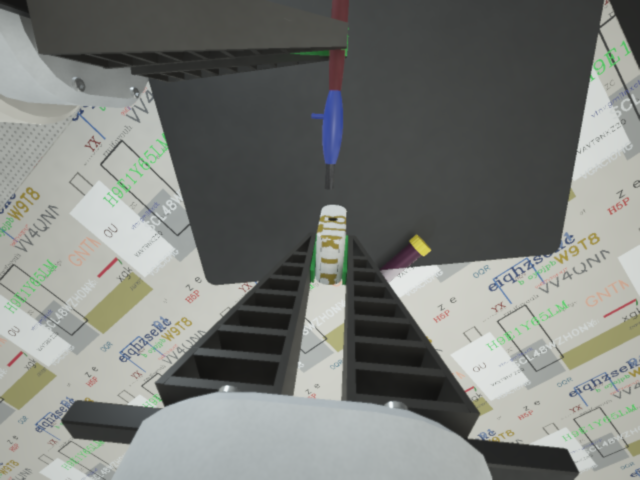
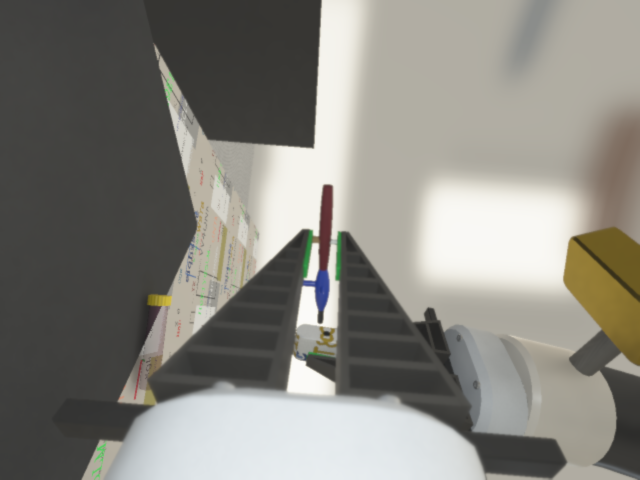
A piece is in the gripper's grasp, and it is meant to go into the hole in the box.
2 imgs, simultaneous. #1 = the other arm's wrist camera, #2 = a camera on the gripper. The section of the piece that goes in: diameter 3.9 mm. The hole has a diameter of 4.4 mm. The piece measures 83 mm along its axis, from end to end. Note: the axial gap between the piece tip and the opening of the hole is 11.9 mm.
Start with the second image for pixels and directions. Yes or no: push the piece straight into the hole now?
No. Swing the piece's rear end 7° right, pivoting on its leading end. Move the piece 5.3 mm right and 3.4 mm to the far side. Then guide it straight in.

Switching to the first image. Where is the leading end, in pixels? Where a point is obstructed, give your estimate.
(328, 188)

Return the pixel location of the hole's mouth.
(332, 219)

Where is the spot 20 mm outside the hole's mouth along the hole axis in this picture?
(335, 174)

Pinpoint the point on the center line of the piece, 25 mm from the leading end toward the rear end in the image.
(332, 128)

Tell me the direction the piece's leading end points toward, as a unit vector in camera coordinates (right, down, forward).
[-0.06, 0.93, 0.36]

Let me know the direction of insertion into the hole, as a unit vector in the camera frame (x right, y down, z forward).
[-0.04, 0.88, 0.47]

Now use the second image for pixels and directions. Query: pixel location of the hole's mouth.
(326, 333)

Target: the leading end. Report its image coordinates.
(320, 322)

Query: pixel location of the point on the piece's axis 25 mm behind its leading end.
(322, 288)

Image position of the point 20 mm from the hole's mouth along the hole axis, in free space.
(332, 310)

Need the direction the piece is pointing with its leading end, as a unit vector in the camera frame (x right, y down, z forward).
[-0.04, 0.83, 0.56]

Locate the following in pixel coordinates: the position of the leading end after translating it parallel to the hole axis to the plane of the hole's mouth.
(316, 335)

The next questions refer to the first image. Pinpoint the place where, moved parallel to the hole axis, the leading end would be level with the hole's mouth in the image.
(327, 213)
